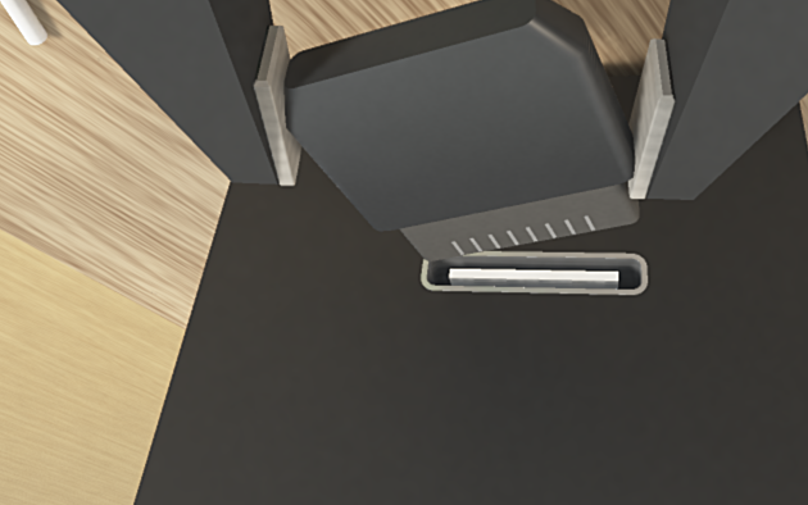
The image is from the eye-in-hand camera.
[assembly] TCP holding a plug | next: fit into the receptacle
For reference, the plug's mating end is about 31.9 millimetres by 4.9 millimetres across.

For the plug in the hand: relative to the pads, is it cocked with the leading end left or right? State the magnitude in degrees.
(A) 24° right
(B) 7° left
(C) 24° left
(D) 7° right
A
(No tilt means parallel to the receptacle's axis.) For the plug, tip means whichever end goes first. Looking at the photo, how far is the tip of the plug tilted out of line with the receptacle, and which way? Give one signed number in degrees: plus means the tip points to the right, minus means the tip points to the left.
16°
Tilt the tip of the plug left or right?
Left
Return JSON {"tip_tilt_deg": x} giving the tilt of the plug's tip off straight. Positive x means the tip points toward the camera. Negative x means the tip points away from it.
{"tip_tilt_deg": 3}
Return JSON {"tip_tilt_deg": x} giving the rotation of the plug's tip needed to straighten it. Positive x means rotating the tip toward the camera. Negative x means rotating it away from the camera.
{"tip_tilt_deg": -3}
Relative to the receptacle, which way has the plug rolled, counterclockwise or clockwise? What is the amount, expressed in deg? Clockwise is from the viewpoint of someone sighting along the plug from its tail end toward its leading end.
counterclockwise, 3°
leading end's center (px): (527,229)
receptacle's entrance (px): (532,272)
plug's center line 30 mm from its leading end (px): (440,95)
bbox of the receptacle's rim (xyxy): [425, 255, 642, 290]
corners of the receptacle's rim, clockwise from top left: (429,255), (641,258), (642,290), (425,285)
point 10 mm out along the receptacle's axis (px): (528,237)
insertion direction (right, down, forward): [0.11, 0.62, 0.78]
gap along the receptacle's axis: 11.9 mm
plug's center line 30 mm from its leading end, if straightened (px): (512,89)
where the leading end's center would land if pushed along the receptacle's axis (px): (532,271)
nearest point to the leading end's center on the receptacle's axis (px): (528,230)
